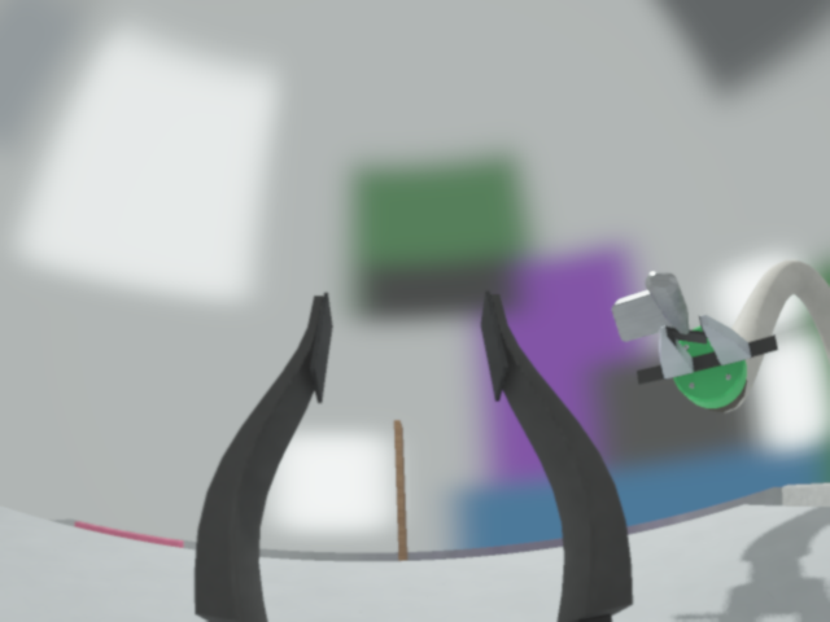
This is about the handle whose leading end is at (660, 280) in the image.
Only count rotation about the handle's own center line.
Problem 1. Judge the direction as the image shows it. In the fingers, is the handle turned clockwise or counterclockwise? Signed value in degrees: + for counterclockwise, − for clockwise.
-20.7
